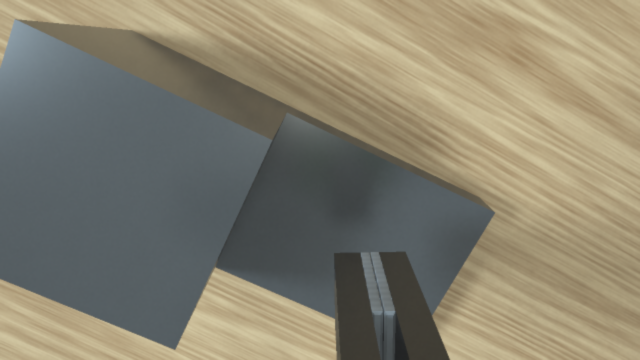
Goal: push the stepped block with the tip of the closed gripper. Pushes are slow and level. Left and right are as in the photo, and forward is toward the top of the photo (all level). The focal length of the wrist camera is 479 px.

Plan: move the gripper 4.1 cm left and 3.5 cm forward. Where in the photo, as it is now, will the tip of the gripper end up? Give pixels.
(178, 137)

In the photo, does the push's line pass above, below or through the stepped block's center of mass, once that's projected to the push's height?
Above it

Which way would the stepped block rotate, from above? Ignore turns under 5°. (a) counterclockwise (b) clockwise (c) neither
a

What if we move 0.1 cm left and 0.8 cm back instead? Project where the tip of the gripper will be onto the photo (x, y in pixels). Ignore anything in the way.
(362, 318)

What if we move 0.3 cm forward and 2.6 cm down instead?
(360, 235)

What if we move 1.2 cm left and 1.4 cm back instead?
(316, 342)

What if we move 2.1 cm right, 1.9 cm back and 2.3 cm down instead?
(432, 311)

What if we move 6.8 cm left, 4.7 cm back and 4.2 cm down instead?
(154, 352)

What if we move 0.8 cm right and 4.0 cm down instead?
(381, 226)

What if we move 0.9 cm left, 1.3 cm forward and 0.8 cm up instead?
(333, 251)
